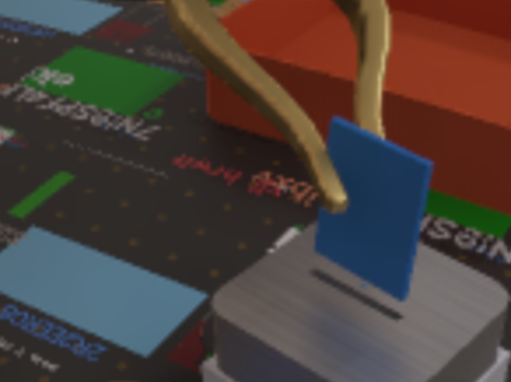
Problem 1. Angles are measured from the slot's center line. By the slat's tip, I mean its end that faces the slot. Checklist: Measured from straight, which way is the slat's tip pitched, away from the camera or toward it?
The tip is pitched 6° toward the camera.

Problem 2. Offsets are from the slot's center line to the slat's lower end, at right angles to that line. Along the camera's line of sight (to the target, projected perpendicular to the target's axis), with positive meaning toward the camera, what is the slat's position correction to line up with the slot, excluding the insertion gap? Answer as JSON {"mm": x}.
{"mm": -2.9}

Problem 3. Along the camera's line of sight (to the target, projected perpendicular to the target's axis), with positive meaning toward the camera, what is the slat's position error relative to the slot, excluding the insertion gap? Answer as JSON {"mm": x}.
{"mm": 2.9}

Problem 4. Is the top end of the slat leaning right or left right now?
Right

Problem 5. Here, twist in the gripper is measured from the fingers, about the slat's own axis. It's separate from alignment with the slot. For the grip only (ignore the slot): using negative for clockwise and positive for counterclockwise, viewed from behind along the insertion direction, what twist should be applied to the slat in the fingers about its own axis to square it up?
-28°
